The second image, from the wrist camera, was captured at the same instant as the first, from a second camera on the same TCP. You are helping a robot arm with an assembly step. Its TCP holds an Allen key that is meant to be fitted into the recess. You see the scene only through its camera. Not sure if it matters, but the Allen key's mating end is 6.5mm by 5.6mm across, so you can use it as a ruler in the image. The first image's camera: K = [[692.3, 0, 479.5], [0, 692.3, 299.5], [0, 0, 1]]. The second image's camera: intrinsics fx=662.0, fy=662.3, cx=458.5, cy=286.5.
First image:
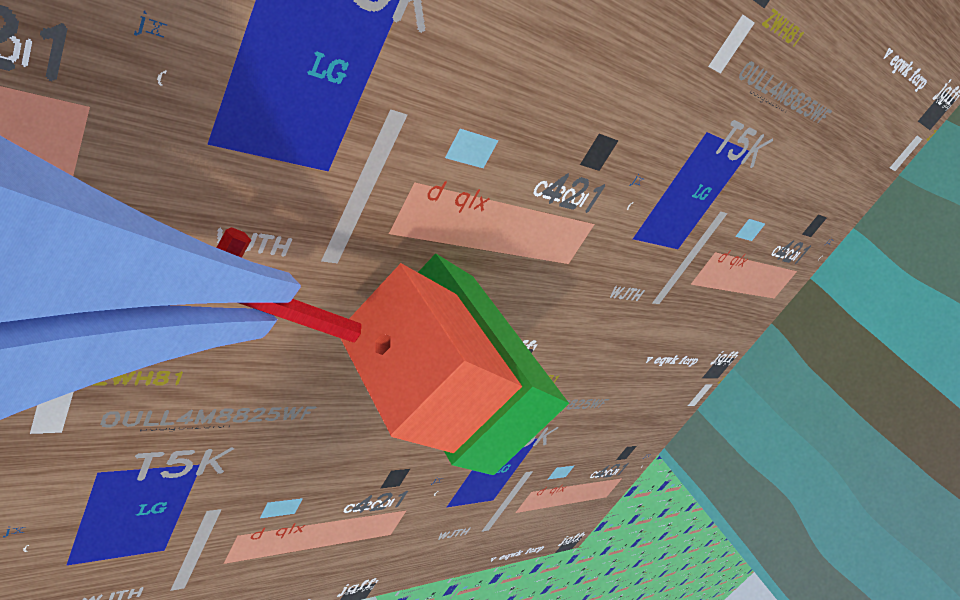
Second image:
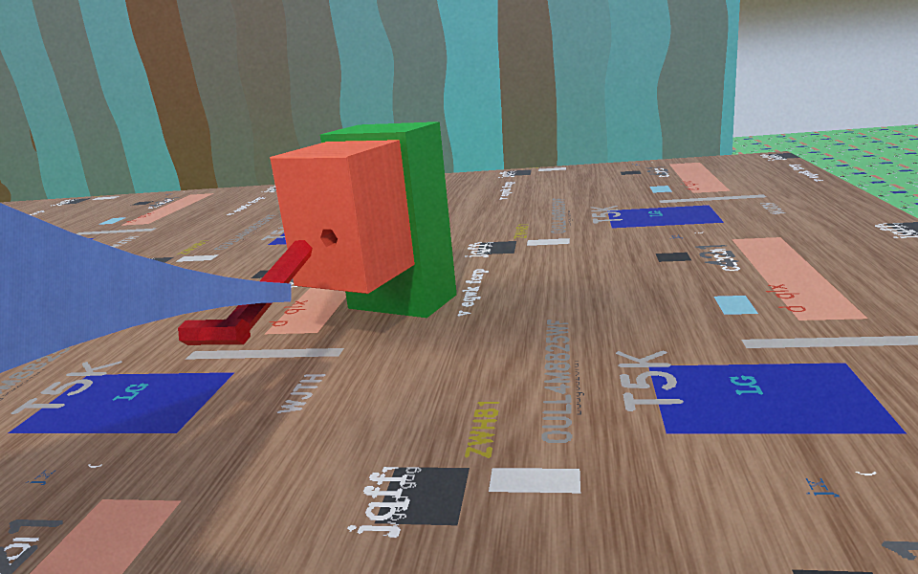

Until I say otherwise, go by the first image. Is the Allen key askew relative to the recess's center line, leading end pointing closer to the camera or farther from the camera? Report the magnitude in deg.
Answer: closer, 17 deg

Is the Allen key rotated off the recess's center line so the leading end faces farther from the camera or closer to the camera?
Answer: closer

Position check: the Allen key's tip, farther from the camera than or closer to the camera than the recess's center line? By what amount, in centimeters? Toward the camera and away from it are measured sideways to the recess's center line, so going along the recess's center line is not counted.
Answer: closer, 0.1 cm

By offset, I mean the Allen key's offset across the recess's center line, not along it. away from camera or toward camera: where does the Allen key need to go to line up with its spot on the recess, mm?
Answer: away from camera, 1 mm

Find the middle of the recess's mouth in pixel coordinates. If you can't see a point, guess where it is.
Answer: (382, 344)

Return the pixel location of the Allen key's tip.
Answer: (356, 332)

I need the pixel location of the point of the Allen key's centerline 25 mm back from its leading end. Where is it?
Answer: (273, 303)

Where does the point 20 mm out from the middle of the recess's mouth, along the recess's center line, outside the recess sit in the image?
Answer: (333, 323)

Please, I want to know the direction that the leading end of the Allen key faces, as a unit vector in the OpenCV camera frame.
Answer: [0.77, 0.33, 0.55]

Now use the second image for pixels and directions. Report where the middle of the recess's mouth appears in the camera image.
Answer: (328, 238)

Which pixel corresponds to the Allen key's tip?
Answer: (303, 247)

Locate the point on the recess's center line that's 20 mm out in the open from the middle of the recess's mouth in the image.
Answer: (286, 258)

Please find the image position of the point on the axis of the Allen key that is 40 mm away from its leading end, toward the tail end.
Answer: (234, 329)

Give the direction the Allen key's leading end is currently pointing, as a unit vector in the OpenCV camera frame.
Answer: [0.25, -0.56, 0.79]

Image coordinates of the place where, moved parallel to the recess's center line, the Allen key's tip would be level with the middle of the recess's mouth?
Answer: (327, 236)

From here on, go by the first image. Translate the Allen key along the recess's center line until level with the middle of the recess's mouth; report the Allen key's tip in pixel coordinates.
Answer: (384, 344)

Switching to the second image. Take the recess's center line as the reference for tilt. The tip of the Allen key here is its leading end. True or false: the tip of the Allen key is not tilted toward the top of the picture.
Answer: False

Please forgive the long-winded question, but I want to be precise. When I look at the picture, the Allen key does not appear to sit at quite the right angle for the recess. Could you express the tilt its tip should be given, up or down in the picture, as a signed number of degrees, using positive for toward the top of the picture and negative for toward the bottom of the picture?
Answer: -16°
